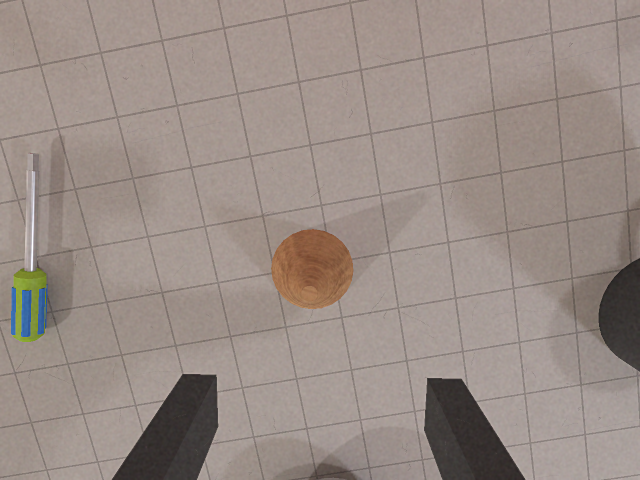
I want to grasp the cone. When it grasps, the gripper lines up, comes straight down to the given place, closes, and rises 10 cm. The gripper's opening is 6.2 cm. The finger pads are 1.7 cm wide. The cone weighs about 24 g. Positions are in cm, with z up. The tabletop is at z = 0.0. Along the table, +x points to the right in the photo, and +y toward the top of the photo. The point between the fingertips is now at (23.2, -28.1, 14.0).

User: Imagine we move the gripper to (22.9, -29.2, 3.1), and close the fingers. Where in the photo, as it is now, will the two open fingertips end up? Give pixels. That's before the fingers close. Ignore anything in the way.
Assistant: (260, 309) and (372, 311)

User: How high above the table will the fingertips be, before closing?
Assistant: 3.1 cm

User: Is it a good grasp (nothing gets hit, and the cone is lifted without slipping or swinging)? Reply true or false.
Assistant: false

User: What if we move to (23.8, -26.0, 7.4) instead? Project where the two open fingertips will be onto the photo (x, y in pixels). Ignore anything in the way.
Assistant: (265, 275) and (405, 277)

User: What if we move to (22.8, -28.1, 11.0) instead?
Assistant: (226, 354) and (394, 357)

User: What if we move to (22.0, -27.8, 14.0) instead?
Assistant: (176, 387) and (382, 390)

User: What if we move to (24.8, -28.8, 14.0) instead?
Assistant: (272, 418) and (476, 422)
